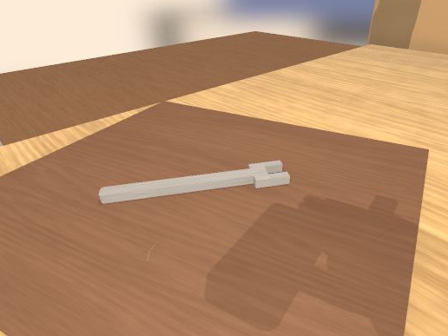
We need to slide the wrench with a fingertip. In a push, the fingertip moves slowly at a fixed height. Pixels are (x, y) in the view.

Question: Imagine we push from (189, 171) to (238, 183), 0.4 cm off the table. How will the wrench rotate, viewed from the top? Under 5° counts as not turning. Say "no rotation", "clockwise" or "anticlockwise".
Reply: clockwise
